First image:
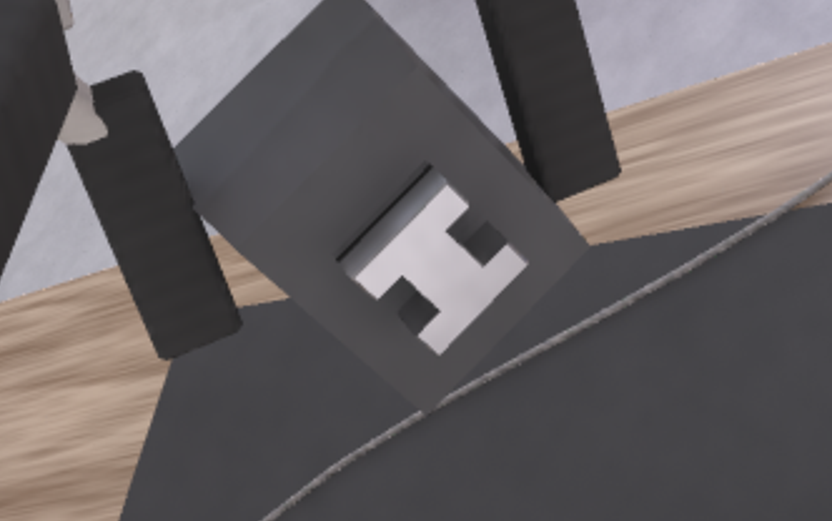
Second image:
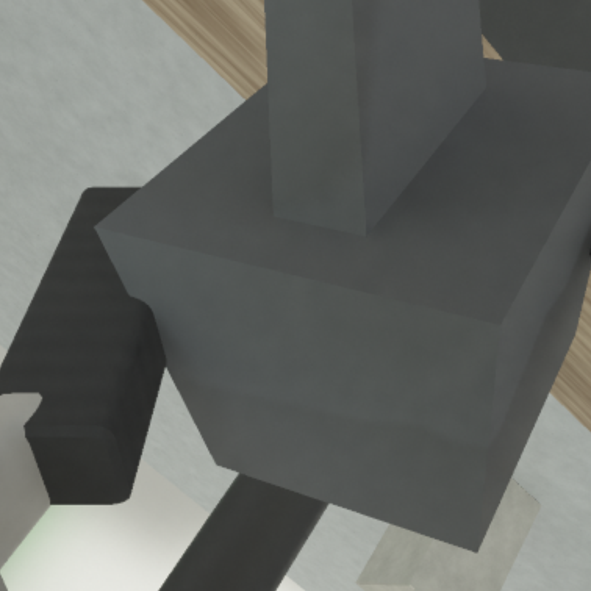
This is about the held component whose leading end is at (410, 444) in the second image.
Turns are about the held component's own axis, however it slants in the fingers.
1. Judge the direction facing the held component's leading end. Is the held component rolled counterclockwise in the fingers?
yes
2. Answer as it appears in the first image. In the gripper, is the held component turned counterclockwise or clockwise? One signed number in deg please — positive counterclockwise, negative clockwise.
25
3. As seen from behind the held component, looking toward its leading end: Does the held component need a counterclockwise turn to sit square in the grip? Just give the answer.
yes
